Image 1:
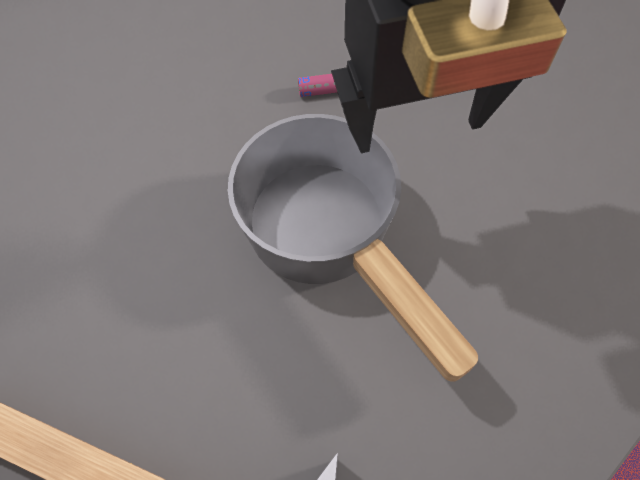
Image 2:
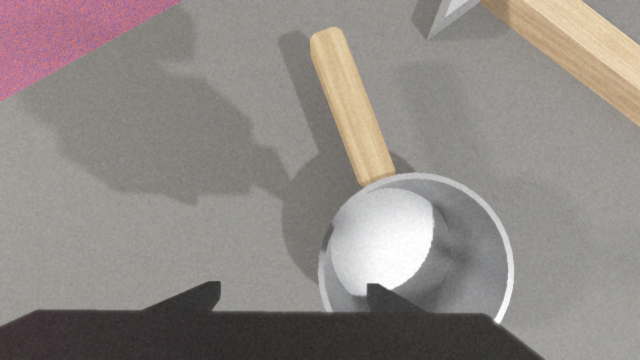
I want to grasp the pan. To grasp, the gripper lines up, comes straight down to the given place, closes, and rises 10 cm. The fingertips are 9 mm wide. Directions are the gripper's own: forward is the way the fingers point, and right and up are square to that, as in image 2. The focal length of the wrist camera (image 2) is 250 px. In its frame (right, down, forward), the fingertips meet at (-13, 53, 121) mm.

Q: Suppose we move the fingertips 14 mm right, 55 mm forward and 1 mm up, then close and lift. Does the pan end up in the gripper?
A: Yes.

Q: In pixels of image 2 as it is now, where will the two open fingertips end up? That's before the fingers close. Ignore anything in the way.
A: (270, 254) and (370, 255)
